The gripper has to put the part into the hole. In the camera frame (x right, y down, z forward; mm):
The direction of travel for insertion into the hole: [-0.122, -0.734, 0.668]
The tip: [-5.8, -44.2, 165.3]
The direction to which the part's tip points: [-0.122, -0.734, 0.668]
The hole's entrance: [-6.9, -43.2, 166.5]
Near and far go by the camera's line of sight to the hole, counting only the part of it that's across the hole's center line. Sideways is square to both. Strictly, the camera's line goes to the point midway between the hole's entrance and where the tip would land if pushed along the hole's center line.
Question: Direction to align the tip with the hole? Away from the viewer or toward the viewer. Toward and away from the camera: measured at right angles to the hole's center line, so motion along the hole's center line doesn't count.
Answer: Away
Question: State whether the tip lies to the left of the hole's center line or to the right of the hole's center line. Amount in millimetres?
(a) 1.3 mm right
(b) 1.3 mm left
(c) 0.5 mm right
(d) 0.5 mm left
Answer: a
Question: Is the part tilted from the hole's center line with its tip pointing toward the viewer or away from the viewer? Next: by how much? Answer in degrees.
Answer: 0°
